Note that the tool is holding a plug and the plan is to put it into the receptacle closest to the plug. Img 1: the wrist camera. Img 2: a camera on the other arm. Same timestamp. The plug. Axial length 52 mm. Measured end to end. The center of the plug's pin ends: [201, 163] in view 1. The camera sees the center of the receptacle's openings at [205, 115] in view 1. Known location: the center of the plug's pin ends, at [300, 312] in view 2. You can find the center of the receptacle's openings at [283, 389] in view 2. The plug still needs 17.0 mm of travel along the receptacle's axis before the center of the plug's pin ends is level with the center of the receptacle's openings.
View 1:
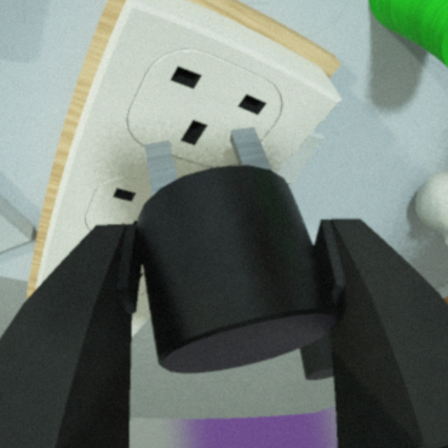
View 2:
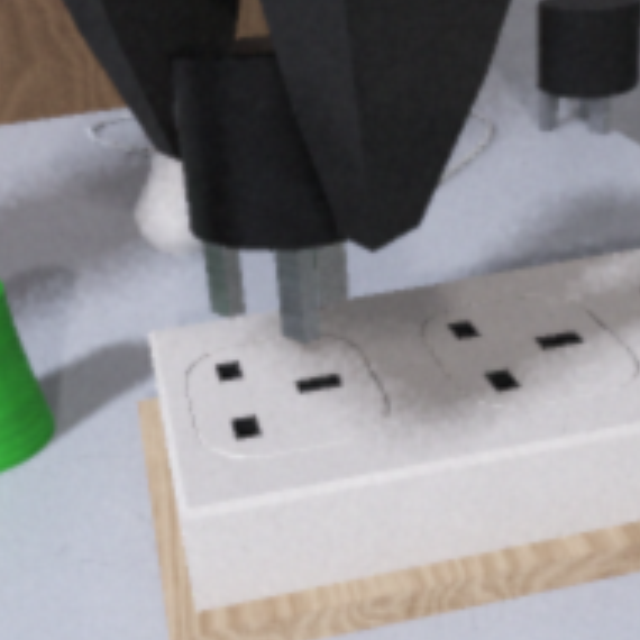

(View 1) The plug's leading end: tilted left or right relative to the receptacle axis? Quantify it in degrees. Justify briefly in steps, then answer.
Leading end at [201, 163]
50 mm back along its center line: [247, 338]
If it were straight, that would be at [222, 335]
The difference has a component of 24.9 px right
At about 4.83 px/mm, that's 24.9 / 4.83 = 5.2 mm
Its rear end leans asin(5.2 / 50) = 6° that way, so its leading end points left
So: 6° left

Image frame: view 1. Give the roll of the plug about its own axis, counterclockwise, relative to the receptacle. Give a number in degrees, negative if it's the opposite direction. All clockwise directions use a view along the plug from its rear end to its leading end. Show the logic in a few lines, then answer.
Across its leading end, its midline runs from [150, 172] to [250, 155]
Matched to the receptacle, that would run from [154, 153] to [242, 172]
So it's rolled about 30° counterclockwise
So: 30

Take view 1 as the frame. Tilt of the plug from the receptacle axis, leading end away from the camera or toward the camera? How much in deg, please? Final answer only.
6° toward

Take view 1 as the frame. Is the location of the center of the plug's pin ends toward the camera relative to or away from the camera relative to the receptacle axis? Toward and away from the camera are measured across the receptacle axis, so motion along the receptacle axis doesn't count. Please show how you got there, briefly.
View 1: leading end at [201, 163], receptacle at [205, 115]
View 2: leading end at [300, 312], receptacle at [283, 389]
Let g be the gap along the axis, d the offset away from view 1's camera, and s the offset to the right in view 1
s ≈ -2.9 mm
In view 1 it looks 13.1 mm out along the axis: 0.58 g + 0.81 d + 0.02 s = 13.1
In view 2 it looks 14.7 mm out along the axis: 0.85 g + 0.35 d + 0.39 s = 14.7
Solving: g = 16.9 mm, d = 4.1 mm
So: Away
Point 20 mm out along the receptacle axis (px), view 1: [211, 158]
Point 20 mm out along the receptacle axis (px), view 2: [274, 302]
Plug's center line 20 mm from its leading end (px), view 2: [291, 213]
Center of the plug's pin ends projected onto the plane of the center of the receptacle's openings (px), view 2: [307, 385]
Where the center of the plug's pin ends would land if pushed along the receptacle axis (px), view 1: [196, 127]

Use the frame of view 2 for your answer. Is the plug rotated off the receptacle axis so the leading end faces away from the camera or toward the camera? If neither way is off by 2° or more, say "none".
Toward

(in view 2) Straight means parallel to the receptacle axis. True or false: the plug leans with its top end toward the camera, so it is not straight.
False
